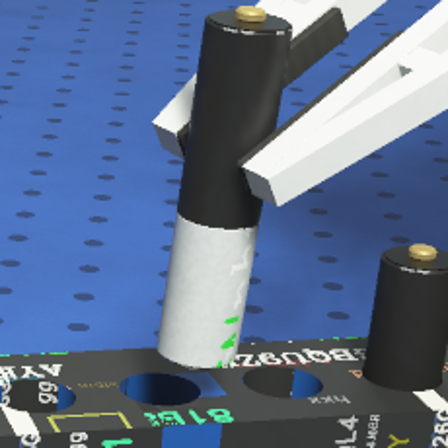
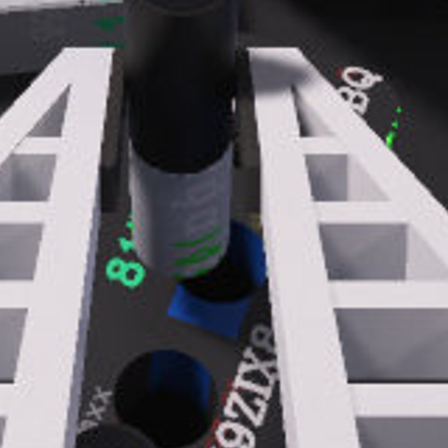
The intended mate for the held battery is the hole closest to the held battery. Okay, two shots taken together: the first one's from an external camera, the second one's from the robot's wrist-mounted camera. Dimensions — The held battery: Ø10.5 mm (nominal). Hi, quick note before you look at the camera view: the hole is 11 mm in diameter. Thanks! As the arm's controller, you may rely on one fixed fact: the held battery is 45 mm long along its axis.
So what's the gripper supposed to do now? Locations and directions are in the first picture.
Tilt the held battery's top 3° left, pivoting on its bottom. Shift the held battery 4.2 mm left and 2.6 mm away from the camera. Then guide it straight in.
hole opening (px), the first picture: [160, 389]
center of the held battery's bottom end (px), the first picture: [195, 353]
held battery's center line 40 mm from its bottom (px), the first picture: [244, 53]
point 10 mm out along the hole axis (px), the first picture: [166, 320]
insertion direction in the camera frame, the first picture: [-0.01, 0.89, 0.45]
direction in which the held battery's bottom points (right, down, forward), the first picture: [-0.06, 0.87, 0.49]
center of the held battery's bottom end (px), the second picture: [180, 236]
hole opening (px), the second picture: [219, 259]
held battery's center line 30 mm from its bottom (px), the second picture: [180, 64]
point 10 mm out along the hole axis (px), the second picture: [226, 208]
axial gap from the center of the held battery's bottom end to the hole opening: 6.8 mm
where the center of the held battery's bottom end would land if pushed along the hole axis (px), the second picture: [177, 270]
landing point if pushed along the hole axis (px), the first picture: [190, 399]
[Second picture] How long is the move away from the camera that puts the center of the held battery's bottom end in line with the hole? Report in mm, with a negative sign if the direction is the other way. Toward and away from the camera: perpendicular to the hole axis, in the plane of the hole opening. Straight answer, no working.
+2.1
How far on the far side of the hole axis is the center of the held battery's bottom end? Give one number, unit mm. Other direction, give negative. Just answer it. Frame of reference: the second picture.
-2.1
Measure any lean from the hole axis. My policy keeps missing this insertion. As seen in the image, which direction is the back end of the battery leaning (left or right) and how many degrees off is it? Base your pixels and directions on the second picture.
Left, 3 degrees
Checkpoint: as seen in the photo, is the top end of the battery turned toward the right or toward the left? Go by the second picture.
left
